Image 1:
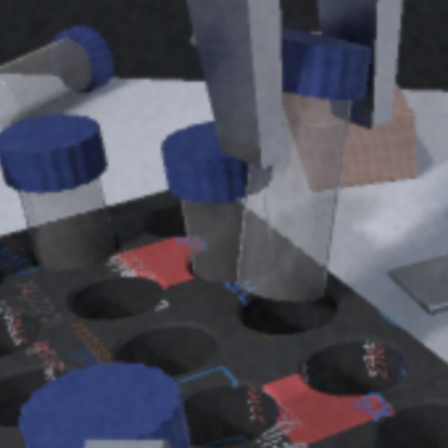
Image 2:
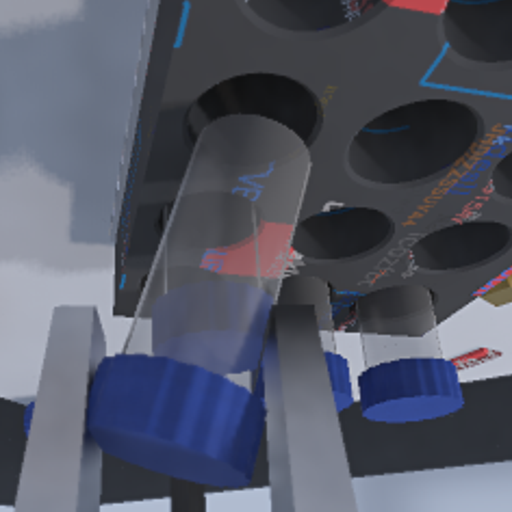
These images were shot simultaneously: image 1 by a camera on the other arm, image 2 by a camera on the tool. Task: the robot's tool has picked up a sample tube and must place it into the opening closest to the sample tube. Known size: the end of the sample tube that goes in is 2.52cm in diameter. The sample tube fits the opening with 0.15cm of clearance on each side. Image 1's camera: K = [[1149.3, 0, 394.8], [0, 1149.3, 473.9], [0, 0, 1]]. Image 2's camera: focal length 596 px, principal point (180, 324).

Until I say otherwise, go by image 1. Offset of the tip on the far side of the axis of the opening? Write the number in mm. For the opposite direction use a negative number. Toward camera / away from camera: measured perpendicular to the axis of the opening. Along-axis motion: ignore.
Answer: 2
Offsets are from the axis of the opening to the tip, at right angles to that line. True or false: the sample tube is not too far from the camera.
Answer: False
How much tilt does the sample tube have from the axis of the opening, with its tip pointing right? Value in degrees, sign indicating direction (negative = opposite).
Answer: -13.8
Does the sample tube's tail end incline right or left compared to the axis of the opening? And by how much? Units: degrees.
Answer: 13.8° right
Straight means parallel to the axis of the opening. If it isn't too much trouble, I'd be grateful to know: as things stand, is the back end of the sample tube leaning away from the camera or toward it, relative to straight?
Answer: Away
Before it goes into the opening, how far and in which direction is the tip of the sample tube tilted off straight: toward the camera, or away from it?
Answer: 10.2° toward the camera
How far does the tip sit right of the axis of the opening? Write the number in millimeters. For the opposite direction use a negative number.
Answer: -2
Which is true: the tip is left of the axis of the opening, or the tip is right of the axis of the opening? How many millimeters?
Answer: 2 mm left
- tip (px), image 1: (280, 289)
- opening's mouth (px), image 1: (288, 307)
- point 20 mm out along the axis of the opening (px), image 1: (281, 244)
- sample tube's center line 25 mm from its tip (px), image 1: (291, 203)
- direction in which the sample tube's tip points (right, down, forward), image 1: [-0.16, 0.89, 0.43]
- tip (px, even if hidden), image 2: (253, 154)
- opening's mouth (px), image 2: (251, 128)
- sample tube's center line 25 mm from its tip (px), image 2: (225, 248)
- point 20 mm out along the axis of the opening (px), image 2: (258, 203)
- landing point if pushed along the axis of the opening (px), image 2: (252, 136)
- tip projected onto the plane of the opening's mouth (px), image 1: (282, 305)
